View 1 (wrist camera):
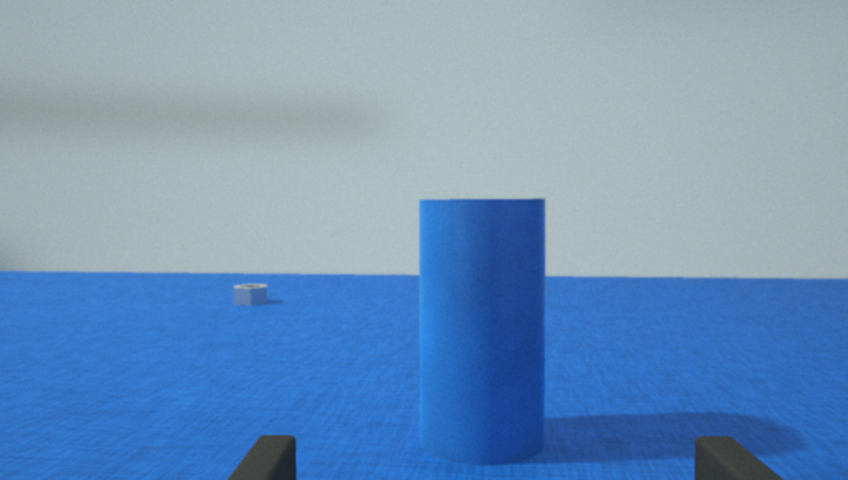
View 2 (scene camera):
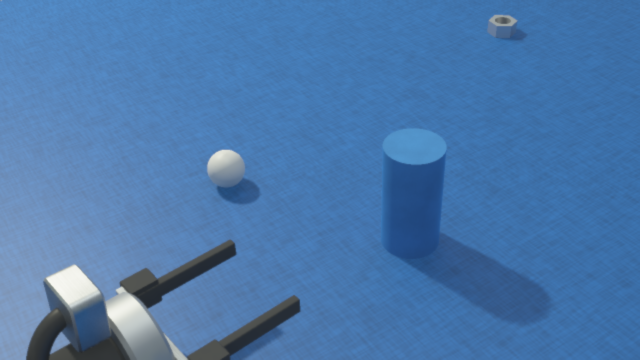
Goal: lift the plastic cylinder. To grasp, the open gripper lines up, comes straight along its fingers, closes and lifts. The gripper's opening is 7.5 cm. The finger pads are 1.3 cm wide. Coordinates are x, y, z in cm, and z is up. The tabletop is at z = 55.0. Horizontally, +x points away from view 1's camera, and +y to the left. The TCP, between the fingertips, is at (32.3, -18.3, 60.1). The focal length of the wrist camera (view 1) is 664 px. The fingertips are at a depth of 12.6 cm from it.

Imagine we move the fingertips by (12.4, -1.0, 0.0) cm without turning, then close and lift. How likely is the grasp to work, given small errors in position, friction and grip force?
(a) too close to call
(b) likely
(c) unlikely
c

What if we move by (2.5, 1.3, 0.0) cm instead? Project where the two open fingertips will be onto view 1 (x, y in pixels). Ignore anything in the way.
(262, 425) and (592, 425)

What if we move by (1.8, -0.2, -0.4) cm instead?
(323, 451) and (669, 452)
